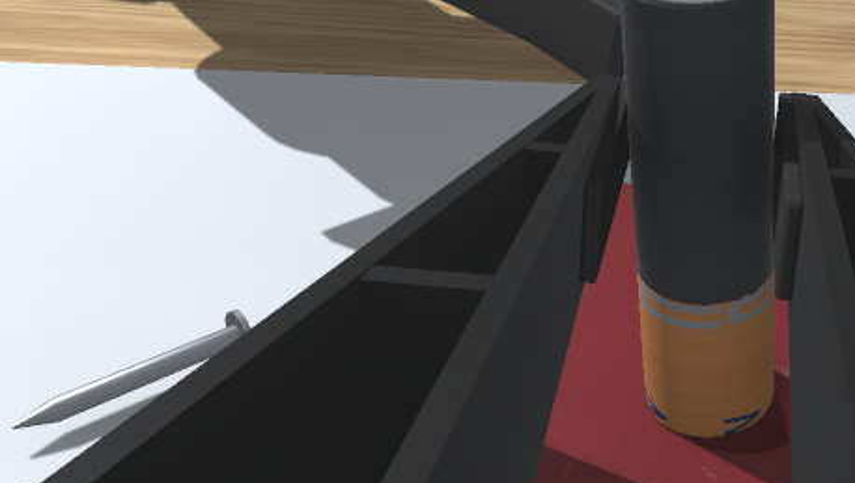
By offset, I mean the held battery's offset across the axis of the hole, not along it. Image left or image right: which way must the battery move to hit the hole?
Image right
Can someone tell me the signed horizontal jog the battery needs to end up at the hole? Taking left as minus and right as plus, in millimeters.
+3.4 mm
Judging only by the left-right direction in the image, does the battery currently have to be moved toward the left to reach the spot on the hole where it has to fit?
No
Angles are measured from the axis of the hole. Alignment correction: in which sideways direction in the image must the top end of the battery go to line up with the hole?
Right
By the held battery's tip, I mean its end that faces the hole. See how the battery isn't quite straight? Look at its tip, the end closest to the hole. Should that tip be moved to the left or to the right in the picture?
Left
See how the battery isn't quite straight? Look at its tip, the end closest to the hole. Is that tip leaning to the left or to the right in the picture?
Right
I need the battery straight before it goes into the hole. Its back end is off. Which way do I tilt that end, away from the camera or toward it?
Away from the camera.
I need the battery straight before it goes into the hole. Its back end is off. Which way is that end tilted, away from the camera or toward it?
Toward the camera.
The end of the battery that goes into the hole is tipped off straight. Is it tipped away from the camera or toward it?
away
